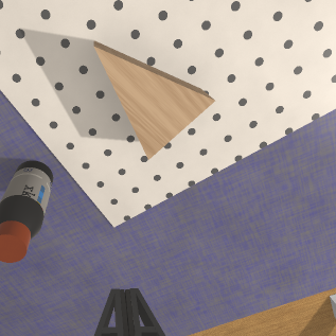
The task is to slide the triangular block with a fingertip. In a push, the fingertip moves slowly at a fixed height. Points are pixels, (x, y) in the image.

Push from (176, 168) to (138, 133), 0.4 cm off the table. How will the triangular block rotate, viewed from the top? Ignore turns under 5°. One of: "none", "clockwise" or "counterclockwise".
clockwise
